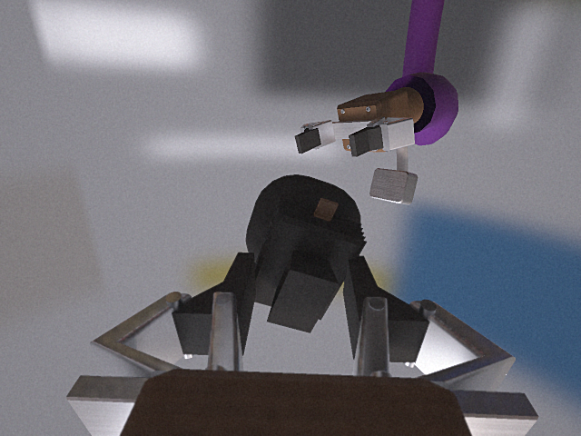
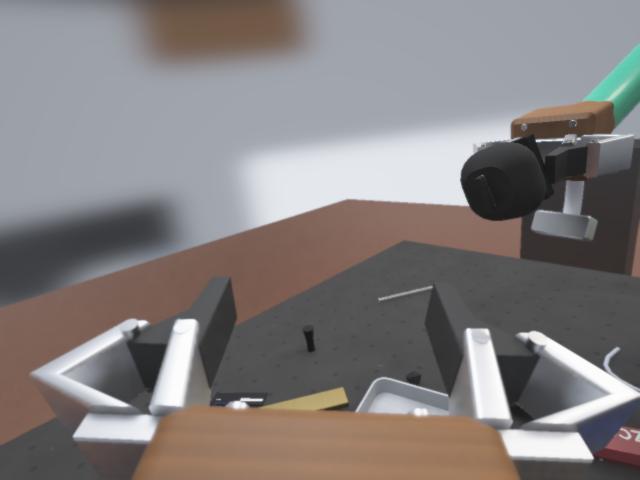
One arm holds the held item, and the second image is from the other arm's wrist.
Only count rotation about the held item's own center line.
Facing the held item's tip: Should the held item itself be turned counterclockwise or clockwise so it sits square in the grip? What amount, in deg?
clockwise, 19°
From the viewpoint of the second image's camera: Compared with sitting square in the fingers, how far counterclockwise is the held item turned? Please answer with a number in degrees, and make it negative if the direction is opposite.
+19
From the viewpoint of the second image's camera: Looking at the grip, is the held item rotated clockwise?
no
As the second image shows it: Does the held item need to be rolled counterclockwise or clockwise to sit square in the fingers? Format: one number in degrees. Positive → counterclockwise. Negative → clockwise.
-19
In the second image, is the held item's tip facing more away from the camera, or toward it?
toward
